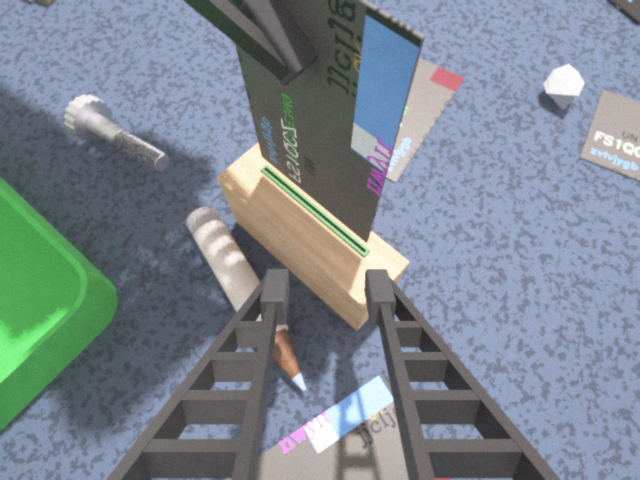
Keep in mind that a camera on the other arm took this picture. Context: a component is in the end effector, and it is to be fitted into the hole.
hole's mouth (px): (312, 207)
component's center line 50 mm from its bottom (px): (308, 104)
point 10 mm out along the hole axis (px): (312, 195)
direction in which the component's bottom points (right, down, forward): [0.00, 0.39, 0.92]
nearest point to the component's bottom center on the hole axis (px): (312, 197)
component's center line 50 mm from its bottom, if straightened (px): (308, 104)
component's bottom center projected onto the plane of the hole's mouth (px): (312, 207)
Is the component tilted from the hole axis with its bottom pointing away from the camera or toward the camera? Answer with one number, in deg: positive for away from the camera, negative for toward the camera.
0
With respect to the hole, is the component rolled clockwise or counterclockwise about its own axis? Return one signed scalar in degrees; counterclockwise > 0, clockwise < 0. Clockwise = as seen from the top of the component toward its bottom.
0
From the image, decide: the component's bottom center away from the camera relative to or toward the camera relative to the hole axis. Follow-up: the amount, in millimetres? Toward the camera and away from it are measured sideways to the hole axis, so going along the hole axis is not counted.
0.0 mm
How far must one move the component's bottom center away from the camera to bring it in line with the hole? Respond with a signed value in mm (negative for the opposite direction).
0.0
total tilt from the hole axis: 0°
